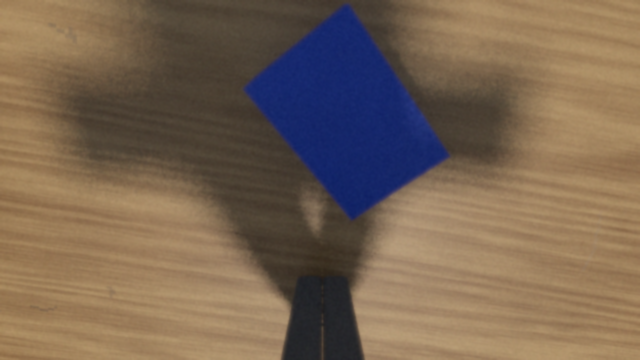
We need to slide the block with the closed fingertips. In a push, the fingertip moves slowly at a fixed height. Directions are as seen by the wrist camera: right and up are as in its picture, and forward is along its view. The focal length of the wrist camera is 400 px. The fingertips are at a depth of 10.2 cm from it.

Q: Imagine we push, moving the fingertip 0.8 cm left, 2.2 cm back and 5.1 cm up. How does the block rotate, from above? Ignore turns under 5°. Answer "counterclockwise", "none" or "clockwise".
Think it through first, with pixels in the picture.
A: The push goes from (322, 310) to (282, 90).
In the picture, it goes mostly up.
The center of mass is at (348, 115).
The push's line passes left of the center of mass.
Pushing up, left of the center of mass, turns it clockwise.
Answer: clockwise
